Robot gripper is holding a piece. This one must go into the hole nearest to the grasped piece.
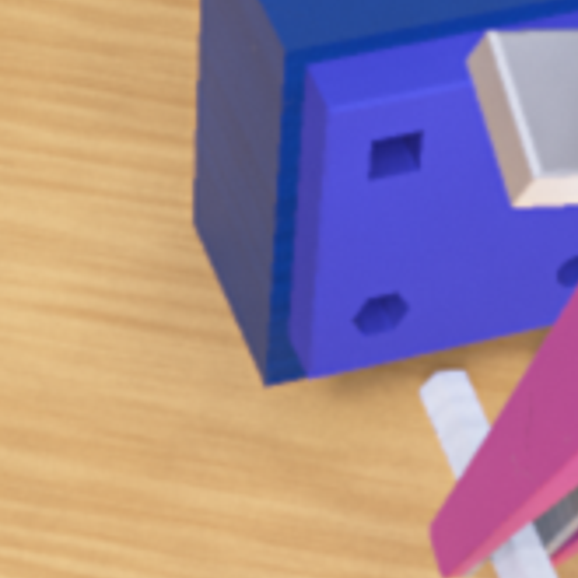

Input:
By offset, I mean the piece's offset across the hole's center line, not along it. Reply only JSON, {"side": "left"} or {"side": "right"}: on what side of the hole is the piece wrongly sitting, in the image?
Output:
{"side": "right"}
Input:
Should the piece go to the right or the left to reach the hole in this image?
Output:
The left
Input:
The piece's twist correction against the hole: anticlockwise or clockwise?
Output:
The twist correction is anticlockwise.
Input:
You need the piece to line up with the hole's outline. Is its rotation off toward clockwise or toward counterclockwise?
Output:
It's off toward clockwise.
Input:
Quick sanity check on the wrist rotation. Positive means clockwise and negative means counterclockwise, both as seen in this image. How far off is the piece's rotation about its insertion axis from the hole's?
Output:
13°
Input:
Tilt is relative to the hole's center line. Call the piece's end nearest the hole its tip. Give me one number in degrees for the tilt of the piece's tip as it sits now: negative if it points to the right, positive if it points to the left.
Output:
-2°
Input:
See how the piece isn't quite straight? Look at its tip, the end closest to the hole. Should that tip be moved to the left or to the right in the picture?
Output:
Left
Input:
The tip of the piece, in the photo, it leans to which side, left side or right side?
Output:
right
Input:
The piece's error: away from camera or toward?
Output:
Toward the camera.
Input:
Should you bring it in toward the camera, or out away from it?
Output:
Out away from it
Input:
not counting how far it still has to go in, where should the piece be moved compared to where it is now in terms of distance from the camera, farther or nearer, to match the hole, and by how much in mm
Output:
farther, 2 mm
